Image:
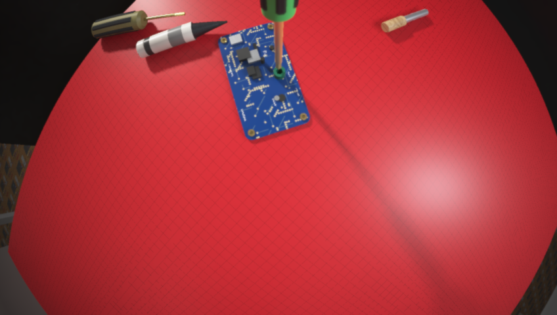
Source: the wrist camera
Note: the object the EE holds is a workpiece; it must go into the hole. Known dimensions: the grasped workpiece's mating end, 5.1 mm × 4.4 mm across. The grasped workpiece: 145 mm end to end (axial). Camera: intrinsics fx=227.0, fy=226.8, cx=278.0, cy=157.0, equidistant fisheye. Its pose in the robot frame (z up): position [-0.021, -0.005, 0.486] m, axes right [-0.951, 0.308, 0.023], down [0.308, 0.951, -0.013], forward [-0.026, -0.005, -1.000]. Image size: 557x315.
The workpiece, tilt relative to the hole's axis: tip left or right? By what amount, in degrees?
1° right

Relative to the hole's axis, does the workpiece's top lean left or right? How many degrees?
1° left

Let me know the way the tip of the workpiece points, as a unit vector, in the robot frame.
[-0.03, 0.00, -1.00]

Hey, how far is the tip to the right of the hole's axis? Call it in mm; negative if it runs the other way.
-1.0

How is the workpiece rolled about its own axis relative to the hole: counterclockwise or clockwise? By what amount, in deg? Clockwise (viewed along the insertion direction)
Unclear from this view: somewhere between 53° clockwise and 13° clockwise. I'd look again from closer, or from another side.

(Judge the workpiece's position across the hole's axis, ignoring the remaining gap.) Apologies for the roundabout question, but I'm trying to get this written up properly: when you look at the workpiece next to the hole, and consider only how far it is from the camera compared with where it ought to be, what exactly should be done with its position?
Move it closer to the camera

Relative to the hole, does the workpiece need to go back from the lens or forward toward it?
Forward toward the lens, 2.3 mm.

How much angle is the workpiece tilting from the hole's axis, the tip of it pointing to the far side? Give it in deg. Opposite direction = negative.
+1

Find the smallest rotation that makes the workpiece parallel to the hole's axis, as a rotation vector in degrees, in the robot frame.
[0, -2, 0]

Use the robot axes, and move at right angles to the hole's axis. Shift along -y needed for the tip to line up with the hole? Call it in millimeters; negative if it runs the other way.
-2.5
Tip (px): [278, 66]
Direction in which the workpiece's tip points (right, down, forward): [0.00, 0.00, 1.00]
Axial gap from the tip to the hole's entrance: 4.0 mm
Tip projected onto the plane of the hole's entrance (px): [278, 68]
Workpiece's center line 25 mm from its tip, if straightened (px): [279, 52]
